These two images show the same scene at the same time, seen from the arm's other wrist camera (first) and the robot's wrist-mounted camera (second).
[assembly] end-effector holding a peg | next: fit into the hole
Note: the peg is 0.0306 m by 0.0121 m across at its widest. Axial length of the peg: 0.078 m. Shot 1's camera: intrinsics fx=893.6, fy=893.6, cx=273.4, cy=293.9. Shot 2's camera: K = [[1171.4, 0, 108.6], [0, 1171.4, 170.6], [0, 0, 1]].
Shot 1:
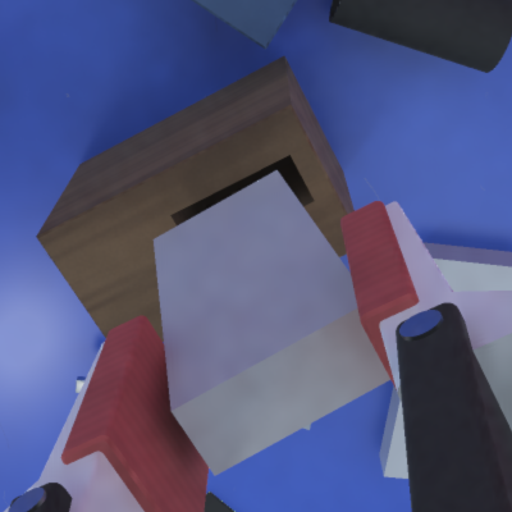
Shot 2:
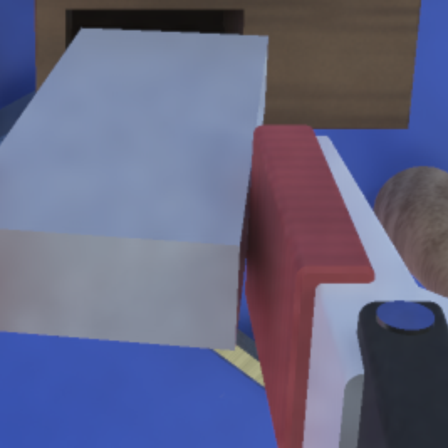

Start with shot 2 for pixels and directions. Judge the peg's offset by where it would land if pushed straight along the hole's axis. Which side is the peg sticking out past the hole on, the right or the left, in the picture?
right
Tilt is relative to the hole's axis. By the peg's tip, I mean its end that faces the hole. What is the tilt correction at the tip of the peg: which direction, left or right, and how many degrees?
Left, 9°
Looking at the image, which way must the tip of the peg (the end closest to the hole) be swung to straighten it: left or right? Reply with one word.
left
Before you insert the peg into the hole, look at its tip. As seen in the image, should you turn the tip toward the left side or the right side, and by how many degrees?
The left side, 9 degrees
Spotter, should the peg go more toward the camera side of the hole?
Yes
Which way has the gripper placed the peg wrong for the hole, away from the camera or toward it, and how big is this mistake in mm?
Away from the camera, 1.3 mm.
